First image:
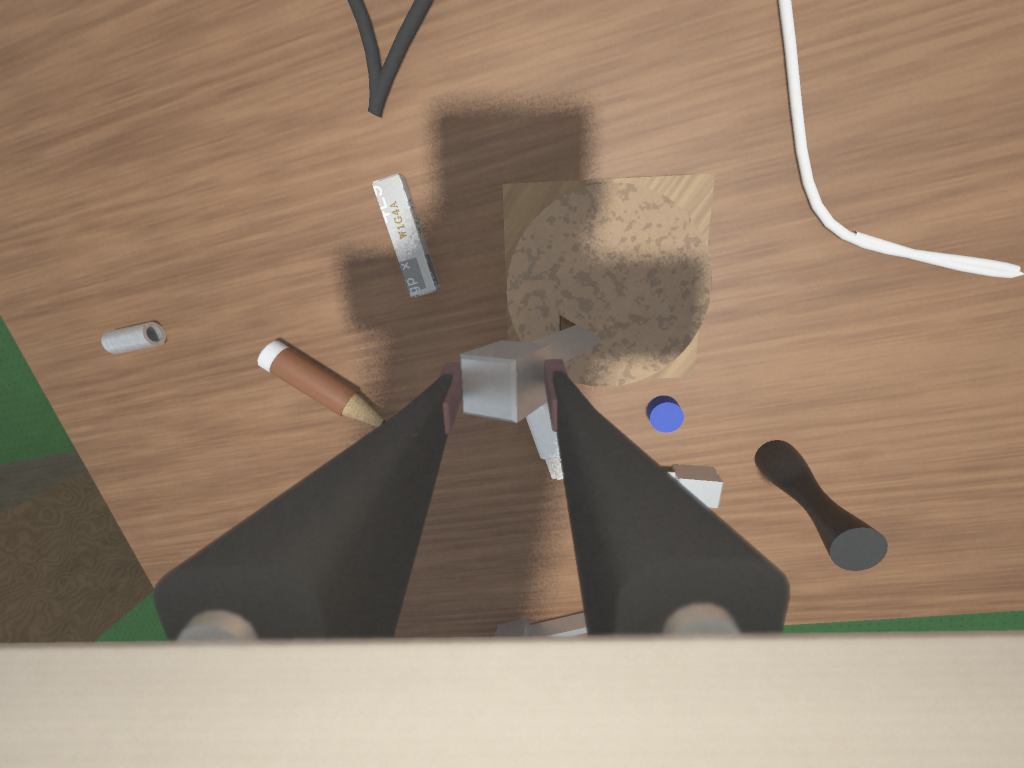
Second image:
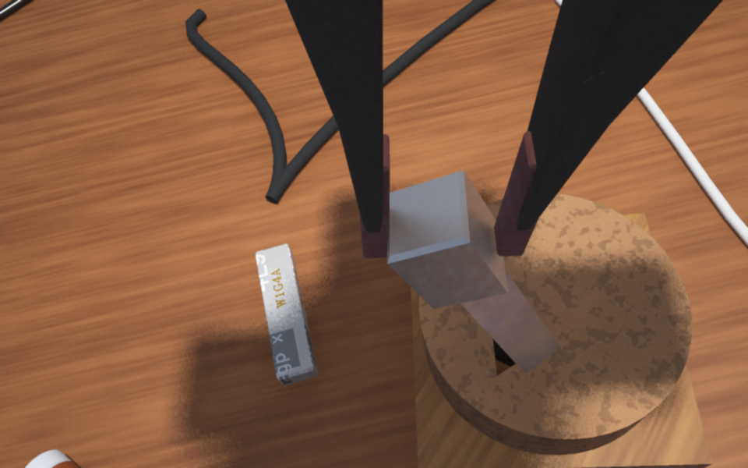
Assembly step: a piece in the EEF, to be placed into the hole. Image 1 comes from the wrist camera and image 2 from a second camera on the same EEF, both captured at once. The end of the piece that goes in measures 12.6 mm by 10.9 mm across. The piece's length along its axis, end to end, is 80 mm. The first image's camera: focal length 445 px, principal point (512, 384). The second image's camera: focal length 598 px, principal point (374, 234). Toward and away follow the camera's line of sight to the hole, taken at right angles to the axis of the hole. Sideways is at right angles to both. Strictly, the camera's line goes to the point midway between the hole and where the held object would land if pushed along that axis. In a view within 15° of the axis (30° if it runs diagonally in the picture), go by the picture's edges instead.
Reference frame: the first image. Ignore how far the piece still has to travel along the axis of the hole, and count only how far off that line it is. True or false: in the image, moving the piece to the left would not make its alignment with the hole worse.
True
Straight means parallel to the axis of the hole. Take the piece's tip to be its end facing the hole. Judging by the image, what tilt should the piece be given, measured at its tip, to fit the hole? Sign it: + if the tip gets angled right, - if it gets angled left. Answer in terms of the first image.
-21°
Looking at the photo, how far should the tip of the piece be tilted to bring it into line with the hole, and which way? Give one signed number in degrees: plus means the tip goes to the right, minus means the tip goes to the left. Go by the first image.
-21°
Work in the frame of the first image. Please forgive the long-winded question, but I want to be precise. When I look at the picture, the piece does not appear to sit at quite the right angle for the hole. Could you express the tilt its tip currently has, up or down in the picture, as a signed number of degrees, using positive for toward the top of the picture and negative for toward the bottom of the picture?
-2°
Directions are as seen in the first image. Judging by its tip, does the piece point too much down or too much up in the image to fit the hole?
down
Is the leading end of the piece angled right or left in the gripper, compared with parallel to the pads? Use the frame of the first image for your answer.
right
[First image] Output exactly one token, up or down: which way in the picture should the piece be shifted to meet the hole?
up
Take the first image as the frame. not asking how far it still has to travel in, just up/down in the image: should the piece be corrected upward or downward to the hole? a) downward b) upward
b
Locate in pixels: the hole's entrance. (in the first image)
(568, 330)
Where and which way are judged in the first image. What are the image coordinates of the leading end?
(586, 339)
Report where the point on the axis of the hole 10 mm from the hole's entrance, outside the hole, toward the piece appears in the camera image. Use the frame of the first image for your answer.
(568, 335)
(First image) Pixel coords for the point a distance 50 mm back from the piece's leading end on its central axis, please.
(534, 365)
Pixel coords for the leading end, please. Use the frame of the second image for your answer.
(535, 351)
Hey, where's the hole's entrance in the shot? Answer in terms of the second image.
(507, 354)
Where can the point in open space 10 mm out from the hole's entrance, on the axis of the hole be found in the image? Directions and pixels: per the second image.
(509, 343)
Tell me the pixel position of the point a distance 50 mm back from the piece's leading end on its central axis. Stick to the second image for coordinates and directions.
(476, 278)
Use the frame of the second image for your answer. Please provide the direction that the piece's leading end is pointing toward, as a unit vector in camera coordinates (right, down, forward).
[0.47, 0.48, 0.74]
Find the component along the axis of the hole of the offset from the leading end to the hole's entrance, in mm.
8.2 mm
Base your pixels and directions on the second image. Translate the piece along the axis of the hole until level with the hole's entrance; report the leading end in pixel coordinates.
(532, 360)
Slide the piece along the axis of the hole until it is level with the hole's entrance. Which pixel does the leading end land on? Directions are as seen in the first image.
(585, 335)
